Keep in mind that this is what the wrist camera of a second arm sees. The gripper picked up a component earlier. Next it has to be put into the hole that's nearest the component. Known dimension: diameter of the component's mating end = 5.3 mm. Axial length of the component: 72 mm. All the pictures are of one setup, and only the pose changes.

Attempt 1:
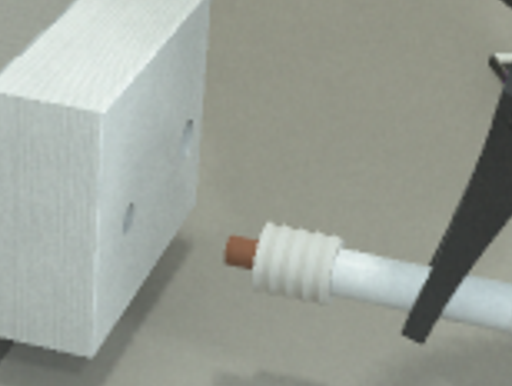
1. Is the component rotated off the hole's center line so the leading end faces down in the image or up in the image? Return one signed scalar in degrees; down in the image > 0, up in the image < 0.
0
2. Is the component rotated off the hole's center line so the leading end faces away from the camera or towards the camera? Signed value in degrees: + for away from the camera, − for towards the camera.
0
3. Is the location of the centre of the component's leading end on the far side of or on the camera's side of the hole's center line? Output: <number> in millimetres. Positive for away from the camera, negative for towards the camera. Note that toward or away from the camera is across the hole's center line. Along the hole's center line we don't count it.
+0.5
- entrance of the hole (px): (128, 219)

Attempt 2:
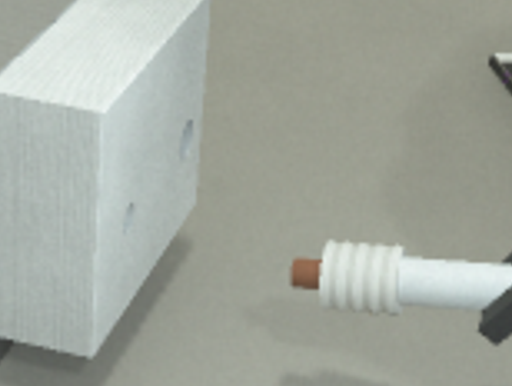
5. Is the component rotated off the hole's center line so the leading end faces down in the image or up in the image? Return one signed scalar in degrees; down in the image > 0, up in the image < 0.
+7
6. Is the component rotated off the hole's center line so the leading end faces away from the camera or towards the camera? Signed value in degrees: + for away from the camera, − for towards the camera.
+5
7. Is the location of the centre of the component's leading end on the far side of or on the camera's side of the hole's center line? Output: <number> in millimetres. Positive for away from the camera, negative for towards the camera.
+6.7
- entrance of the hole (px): (128, 219)

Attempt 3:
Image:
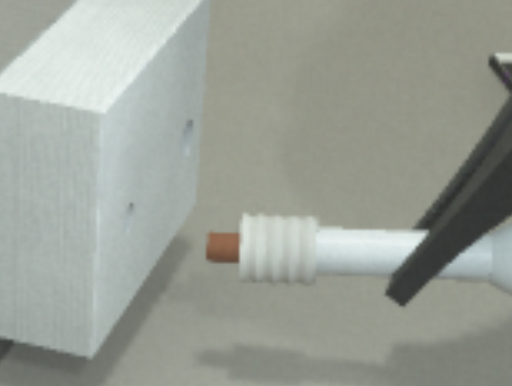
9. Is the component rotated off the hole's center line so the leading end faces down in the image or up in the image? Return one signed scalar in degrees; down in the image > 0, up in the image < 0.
+9
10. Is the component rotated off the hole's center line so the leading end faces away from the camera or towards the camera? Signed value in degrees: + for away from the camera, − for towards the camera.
-8
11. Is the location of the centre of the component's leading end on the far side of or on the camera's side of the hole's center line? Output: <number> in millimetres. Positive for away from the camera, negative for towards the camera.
+7.0
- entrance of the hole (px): (128, 219)

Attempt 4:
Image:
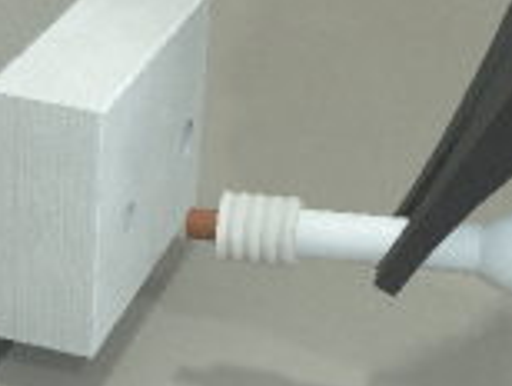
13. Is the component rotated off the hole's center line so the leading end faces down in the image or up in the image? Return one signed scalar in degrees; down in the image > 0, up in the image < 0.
+6
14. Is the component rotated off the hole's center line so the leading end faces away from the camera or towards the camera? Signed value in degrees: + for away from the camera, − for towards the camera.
-2
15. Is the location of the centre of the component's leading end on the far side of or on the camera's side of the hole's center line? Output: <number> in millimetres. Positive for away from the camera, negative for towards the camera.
-2.8
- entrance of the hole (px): (128, 219)

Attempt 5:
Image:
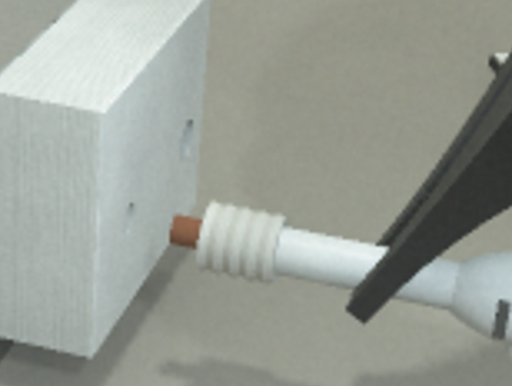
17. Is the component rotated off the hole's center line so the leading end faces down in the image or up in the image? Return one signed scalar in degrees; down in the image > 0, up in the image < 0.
0
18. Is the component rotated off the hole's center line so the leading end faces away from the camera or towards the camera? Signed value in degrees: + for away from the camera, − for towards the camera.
0
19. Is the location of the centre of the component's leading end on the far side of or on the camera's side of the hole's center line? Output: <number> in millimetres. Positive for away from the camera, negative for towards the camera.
-0.2
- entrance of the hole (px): (128, 219)

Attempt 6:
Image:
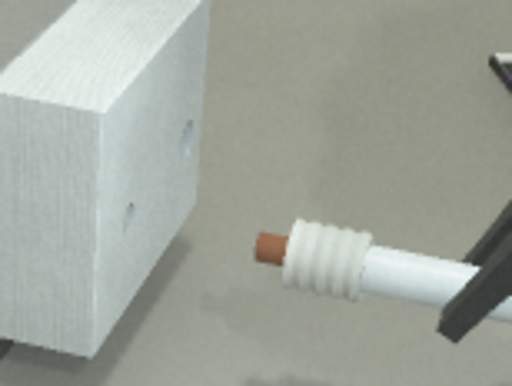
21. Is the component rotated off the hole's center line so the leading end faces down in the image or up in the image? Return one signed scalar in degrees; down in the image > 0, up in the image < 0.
0
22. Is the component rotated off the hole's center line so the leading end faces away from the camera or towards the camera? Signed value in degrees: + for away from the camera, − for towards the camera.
0
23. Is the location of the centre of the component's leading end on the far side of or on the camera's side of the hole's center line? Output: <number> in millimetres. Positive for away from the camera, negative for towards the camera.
0.0
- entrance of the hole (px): (128, 219)
